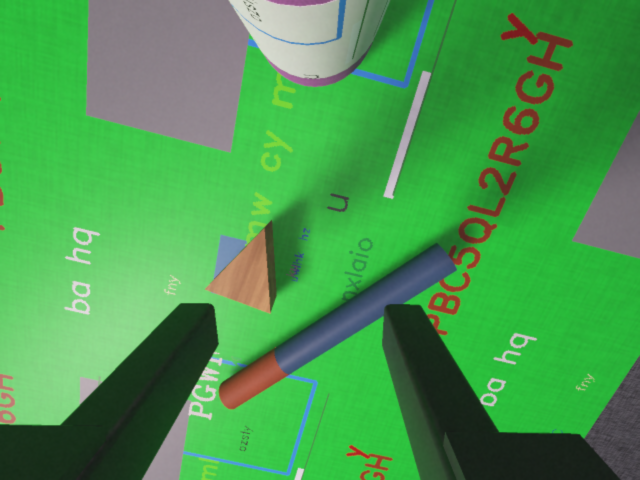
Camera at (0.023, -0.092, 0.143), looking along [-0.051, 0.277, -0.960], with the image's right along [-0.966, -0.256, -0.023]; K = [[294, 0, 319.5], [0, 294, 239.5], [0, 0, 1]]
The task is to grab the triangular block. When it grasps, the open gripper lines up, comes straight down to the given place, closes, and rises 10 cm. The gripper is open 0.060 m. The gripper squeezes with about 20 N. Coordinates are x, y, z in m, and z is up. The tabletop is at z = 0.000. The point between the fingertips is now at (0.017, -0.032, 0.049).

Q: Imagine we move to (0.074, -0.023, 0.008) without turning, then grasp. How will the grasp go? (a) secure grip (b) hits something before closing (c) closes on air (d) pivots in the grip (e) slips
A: b
